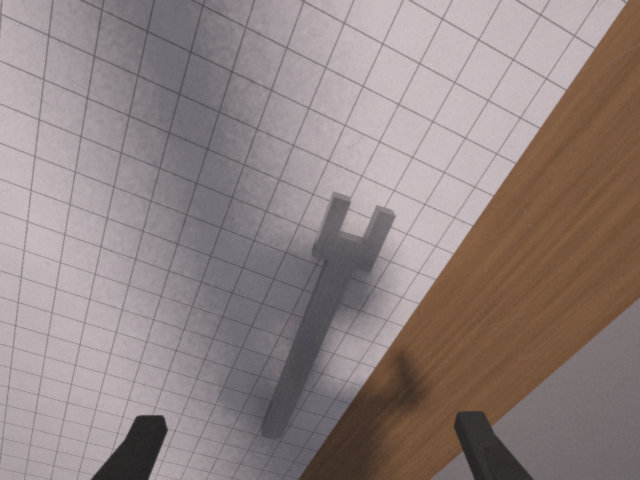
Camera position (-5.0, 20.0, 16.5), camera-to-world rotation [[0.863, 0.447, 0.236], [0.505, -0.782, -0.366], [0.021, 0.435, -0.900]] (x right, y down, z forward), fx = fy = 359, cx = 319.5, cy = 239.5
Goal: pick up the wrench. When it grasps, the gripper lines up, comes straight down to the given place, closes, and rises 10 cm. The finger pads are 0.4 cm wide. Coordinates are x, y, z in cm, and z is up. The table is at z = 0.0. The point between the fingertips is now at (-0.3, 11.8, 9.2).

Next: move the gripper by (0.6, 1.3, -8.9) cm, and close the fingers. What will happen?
It's held firmly, and lifts cleanly.

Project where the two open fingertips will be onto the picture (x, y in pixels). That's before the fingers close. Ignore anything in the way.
(251, 253) and (417, 253)

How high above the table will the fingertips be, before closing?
0.3 cm
